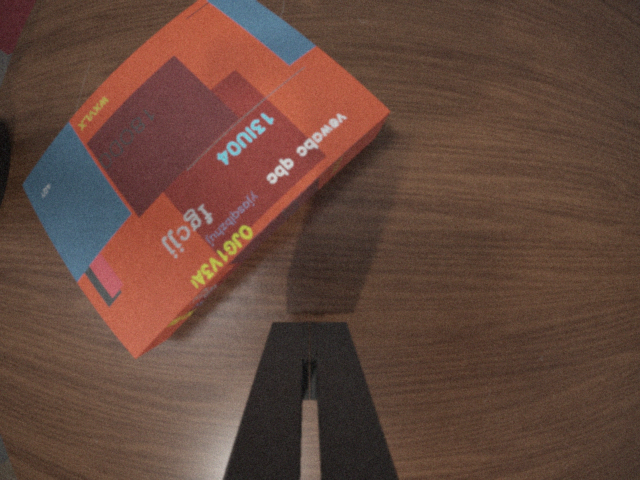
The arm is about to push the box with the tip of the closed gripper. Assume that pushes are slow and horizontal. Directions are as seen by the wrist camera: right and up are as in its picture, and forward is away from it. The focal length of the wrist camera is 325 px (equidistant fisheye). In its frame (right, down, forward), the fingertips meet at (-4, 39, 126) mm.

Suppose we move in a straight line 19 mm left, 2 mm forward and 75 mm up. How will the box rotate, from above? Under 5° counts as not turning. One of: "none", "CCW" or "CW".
CCW

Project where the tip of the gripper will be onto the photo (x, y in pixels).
(262, 152)

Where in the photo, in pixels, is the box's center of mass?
(182, 153)

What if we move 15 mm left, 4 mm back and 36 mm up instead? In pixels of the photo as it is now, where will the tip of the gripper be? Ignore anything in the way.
(268, 247)

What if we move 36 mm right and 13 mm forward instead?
(391, 328)

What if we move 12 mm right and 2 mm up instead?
(339, 334)
